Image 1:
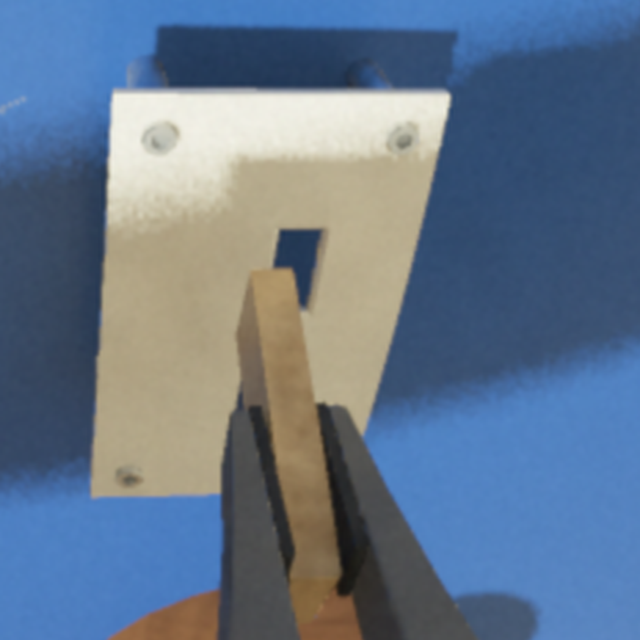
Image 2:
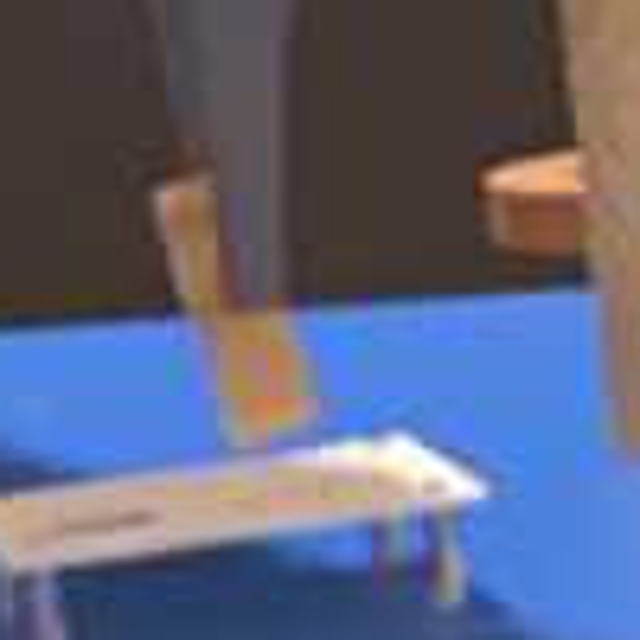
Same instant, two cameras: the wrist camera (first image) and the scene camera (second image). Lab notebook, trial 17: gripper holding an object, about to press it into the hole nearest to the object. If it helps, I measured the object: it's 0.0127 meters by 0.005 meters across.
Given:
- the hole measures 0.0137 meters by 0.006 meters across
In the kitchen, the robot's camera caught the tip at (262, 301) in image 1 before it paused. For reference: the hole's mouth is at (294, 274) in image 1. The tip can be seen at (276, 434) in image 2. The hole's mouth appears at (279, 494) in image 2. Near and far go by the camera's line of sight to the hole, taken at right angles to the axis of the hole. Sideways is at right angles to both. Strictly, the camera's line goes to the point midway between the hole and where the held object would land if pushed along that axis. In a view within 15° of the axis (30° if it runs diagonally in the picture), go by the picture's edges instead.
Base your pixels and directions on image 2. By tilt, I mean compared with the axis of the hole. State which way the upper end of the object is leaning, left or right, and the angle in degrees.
Left, 12 degrees
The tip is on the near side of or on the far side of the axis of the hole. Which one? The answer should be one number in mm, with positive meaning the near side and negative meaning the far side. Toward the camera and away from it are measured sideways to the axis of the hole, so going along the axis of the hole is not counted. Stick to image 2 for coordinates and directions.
-6.2
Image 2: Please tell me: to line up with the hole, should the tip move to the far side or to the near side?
Near side
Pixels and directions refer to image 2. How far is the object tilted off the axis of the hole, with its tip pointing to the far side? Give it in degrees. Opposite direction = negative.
1
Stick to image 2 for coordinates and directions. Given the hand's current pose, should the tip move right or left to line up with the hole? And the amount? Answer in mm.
Left, 0.3 mm
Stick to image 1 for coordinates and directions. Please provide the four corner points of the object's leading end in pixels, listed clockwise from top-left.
(250, 268), (292, 267), (274, 332), (235, 333)
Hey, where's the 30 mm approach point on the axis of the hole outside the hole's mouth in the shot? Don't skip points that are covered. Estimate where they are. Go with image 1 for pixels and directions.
(350, 442)
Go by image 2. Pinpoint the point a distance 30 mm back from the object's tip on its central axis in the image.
(213, 240)
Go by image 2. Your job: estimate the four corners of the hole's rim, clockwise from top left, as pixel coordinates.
(228, 497), (319, 483), (331, 491), (239, 505)
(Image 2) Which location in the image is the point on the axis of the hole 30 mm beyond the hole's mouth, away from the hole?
(261, 290)
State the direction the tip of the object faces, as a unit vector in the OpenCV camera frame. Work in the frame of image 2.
[0.30, 0.93, 0.23]
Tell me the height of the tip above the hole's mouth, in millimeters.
7.6 mm
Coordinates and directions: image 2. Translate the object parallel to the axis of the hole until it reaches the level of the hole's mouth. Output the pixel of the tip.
(280, 484)
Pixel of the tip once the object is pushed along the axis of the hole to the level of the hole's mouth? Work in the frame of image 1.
(252, 264)
